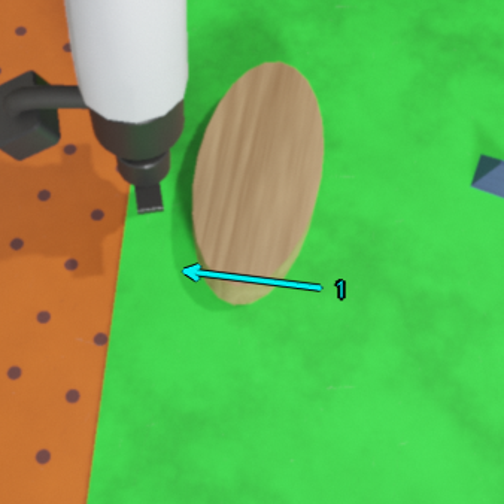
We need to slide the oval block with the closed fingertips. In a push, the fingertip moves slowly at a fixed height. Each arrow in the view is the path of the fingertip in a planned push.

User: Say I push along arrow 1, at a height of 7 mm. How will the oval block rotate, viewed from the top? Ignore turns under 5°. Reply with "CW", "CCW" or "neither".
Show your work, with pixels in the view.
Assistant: The push goes from [319, 287] to [185, 271].
In the view, it goes mostly left.
The center of mass is at [258, 178]. Projected to the push's height, it's at [257, 184].
The push's line passes below the center of mass.
Pushing left, below the center of mass, turns it clockwise.
Answer: CW
